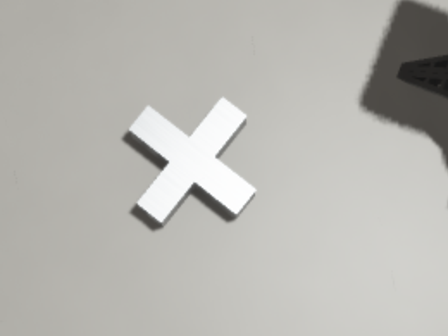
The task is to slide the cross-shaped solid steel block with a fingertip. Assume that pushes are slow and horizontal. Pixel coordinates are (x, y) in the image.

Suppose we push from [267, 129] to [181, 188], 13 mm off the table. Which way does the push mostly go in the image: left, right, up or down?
left

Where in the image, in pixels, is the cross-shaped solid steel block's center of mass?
[192, 163]

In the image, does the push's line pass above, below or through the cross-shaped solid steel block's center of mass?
Below it

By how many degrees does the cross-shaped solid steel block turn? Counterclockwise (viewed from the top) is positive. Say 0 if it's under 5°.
-27
